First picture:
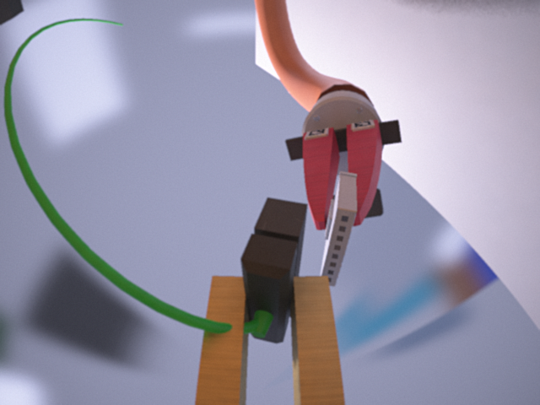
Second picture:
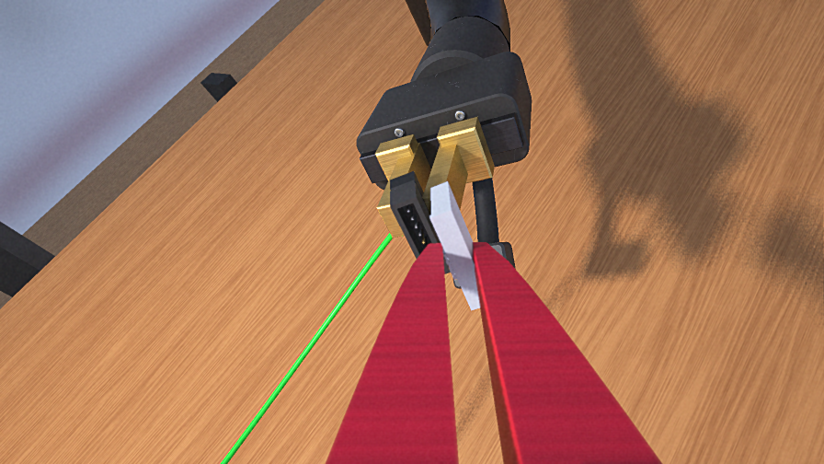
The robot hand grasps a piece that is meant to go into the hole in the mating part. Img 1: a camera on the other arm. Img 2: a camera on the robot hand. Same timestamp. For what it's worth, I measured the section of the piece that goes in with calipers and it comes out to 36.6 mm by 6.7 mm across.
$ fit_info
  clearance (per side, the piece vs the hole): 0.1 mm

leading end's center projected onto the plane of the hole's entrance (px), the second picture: [454, 211]
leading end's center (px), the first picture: [336, 252]
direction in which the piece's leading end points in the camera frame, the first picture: [-0.25, 0.50, -0.83]
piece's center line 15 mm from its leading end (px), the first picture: [338, 228]
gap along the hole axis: 11 mm
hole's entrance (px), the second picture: [421, 240]
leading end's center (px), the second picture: [456, 226]
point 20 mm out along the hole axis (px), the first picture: [296, 210]
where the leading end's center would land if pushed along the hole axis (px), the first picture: [333, 275]
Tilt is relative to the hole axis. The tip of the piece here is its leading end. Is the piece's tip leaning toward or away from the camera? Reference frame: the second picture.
It's leaning away from the camera.
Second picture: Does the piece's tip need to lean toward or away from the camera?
It needs to lean toward the camera.
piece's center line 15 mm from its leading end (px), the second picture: [459, 244]
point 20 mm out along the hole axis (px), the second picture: [424, 271]
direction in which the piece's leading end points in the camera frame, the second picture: [0.02, -0.44, 0.90]
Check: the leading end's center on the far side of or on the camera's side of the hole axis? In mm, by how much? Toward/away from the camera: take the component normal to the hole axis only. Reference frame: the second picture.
12 mm to the camera's side
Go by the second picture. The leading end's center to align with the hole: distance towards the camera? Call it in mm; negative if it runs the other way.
-12
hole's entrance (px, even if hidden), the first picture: [284, 250]
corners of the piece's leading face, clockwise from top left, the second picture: [430, 187], [447, 181], [481, 261], [465, 267]
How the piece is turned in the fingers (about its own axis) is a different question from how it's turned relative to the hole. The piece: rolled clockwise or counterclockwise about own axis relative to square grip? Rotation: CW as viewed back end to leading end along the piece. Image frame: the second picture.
counterclockwise
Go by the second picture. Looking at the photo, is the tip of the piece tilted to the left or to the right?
To the right.
